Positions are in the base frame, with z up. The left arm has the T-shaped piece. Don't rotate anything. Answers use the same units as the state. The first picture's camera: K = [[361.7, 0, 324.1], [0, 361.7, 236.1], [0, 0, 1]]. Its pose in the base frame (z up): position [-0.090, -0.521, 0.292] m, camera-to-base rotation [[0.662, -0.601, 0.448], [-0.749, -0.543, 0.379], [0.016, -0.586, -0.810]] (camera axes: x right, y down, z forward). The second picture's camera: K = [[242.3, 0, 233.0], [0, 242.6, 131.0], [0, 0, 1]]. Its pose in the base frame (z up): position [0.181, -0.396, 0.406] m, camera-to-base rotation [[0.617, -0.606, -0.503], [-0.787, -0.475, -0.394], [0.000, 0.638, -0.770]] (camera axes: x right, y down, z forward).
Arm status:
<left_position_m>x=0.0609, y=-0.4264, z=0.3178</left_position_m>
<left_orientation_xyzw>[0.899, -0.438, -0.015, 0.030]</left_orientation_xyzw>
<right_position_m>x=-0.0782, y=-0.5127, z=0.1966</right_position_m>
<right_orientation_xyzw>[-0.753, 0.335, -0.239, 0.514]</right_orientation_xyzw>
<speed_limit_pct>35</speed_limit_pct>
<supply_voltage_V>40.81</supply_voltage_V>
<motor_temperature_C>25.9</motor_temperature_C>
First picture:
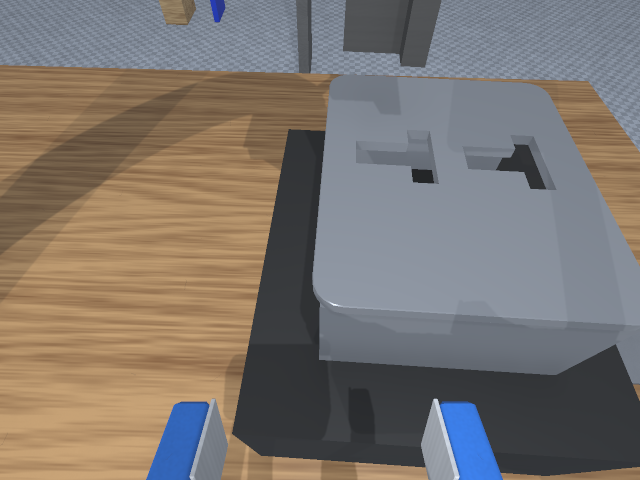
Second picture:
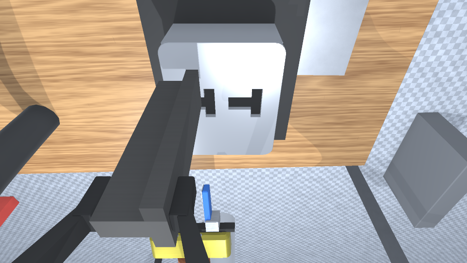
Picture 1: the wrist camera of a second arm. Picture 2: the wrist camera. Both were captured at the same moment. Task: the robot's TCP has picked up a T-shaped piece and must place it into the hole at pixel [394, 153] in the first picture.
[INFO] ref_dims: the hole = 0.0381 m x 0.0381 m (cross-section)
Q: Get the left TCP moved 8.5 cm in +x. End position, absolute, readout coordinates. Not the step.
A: x=0.1459, y=-0.4264, z=0.3178
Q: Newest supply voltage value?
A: 40.81 V
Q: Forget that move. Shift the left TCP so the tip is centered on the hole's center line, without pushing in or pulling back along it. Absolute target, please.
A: x=0.0365, y=-0.4579, z=0.3178
